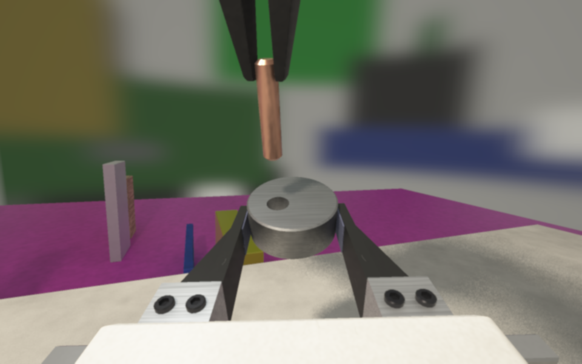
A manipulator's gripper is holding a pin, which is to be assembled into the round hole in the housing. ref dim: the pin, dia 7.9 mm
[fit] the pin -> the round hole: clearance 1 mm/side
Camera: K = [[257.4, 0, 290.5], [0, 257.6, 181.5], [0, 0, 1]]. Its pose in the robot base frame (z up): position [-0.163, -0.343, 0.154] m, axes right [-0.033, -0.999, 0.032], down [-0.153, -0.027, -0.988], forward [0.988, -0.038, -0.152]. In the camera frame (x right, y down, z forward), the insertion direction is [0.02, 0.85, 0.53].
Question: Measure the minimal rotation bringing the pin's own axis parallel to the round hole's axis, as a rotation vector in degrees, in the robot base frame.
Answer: [0, 1, 0]
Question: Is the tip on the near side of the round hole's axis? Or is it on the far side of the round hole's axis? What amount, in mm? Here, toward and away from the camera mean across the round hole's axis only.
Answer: Far side, 5.4 mm
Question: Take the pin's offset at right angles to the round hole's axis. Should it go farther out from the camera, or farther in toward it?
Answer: Farther in toward the camera, 5.4 mm.
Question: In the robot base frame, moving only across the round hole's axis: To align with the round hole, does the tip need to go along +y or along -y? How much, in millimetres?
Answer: -y, 1.2 mm
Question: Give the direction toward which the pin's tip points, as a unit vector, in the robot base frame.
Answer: [0.40, -0.07, -0.91]
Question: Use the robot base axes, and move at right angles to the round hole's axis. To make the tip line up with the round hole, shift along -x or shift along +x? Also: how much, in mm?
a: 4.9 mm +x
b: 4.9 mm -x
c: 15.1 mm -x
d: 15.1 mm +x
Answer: b
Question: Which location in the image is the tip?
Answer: (273, 157)
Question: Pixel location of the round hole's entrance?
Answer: (277, 203)
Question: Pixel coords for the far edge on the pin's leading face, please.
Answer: (272, 155)
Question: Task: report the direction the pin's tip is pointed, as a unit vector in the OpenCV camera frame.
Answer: [0.03, 0.84, 0.54]
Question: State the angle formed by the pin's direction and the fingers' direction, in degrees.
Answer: 1.4°
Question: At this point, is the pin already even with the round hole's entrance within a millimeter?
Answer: No
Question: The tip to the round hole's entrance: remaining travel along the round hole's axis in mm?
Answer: 19.5 mm
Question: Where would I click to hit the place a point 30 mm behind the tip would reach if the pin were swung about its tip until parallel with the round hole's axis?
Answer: (267, 81)
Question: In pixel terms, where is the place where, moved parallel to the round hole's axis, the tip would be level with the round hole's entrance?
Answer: (275, 196)
